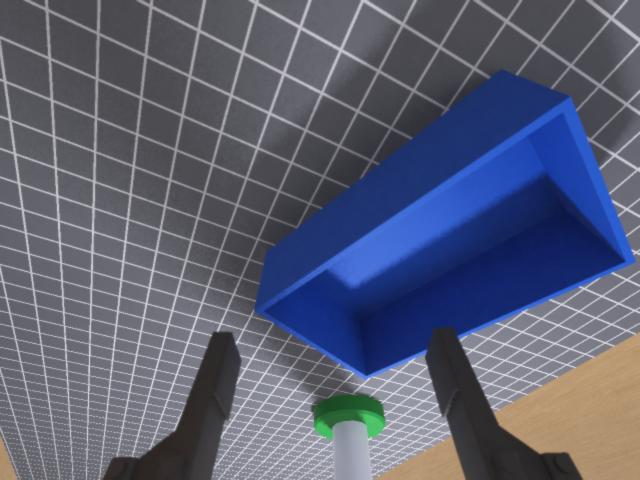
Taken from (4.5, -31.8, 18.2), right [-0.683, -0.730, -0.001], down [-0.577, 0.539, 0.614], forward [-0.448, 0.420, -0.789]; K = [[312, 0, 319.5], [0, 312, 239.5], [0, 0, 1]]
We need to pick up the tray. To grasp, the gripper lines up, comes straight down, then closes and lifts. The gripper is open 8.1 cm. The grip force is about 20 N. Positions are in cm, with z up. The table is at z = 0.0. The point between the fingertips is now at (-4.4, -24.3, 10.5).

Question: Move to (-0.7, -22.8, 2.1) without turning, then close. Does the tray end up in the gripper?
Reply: No.

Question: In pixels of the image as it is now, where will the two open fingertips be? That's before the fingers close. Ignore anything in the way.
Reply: (202, 207) and (336, 204)

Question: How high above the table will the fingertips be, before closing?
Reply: 2.1 cm

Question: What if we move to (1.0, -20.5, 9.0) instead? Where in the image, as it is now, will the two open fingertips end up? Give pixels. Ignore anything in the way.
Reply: (94, 297) and (277, 293)

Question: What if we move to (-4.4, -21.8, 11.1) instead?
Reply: (199, 380) and (382, 377)

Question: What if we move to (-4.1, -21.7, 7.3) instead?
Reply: (217, 309) and (367, 306)

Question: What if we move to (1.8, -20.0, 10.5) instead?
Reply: (44, 323) and (248, 318)

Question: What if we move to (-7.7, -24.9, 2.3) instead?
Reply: (309, 255) and (429, 252)

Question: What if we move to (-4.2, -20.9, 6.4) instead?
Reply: (214, 304) and (356, 301)

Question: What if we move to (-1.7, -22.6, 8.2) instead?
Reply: (181, 291) and (353, 287)

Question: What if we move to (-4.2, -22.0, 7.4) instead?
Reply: (221, 310) and (373, 307)
